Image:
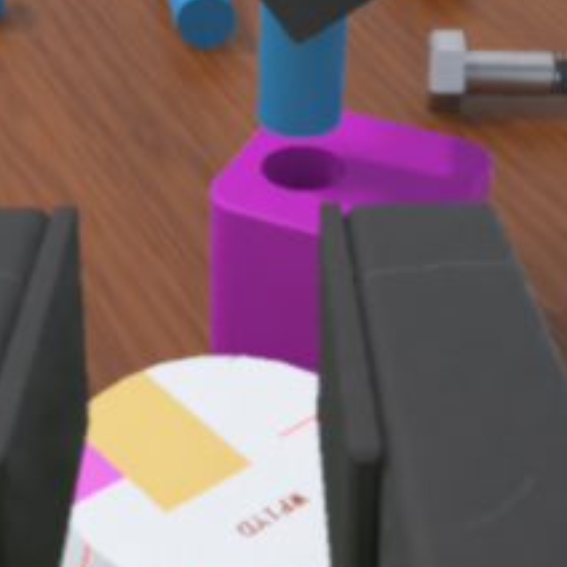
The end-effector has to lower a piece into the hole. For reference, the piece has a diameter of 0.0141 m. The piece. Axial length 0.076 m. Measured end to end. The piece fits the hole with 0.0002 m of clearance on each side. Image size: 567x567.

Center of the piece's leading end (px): (299, 116)
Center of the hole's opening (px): (302, 168)
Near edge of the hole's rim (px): (301, 191)
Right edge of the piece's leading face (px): (341, 117)
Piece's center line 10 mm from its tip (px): (301, 63)
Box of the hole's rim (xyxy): [260, 145, 344, 191]
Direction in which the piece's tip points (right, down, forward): [0.00, 0.79, 0.61]
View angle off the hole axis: 57°
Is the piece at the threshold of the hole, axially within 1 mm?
No
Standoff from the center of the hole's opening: 10.3 mm
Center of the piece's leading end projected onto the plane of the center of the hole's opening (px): (297, 167)
